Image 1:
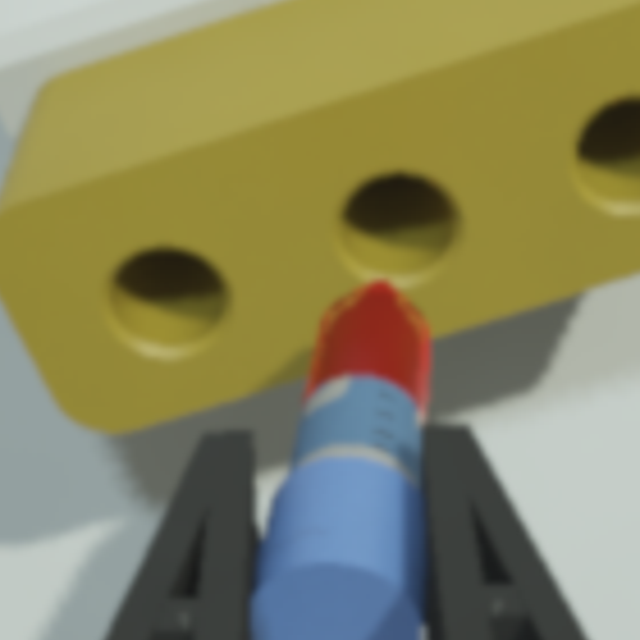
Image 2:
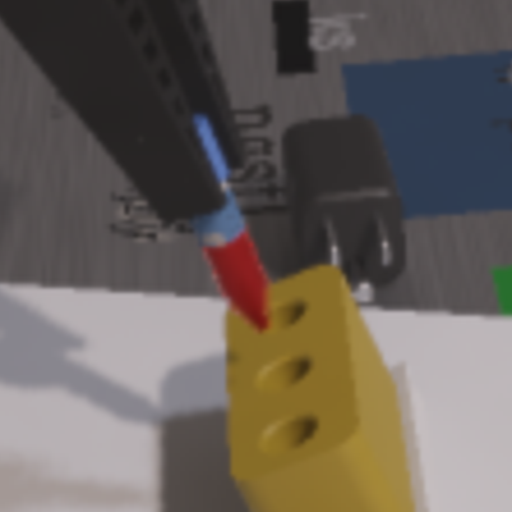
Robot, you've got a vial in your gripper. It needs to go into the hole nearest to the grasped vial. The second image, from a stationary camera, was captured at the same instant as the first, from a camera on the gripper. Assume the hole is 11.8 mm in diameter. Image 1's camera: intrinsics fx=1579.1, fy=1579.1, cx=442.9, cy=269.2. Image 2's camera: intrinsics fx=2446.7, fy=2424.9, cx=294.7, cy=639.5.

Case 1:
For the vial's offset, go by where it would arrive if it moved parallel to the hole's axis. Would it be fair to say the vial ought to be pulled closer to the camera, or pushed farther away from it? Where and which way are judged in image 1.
pulled
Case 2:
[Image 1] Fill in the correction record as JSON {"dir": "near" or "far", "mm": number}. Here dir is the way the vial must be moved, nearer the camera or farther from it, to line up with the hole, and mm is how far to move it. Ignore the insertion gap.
{"dir": "near", "mm": 0.9}
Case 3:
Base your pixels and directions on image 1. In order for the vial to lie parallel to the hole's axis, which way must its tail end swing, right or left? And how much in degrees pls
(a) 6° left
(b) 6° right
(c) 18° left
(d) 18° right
b
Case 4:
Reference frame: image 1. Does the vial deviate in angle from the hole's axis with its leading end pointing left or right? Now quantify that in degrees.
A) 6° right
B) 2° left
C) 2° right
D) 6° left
A
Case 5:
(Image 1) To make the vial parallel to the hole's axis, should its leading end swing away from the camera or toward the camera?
Toward
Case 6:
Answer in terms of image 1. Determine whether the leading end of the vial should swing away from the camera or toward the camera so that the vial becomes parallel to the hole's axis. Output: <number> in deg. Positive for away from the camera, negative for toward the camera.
-2
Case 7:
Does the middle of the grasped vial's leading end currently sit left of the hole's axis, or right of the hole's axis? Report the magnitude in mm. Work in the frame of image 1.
Left, 2.2 mm
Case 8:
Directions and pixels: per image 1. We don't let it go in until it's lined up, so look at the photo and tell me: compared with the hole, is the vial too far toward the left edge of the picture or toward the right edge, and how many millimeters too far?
Toward the left edge, 2.2 mm
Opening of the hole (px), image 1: (398, 230)
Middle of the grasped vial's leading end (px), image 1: (380, 289)
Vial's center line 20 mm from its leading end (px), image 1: (365, 404)
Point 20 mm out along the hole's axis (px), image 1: (409, 334)
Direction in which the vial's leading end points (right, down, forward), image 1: [0.03, -0.47, 0.88]
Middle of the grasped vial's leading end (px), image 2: (263, 331)
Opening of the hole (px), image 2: (284, 372)
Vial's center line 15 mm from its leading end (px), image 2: (237, 271)
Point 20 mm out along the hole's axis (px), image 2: (246, 299)
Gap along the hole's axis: 10.0 mm
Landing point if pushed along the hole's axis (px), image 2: (282, 367)
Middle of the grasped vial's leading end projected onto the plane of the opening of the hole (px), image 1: (376, 240)
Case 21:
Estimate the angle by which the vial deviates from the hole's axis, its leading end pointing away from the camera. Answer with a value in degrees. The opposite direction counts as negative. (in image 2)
-5
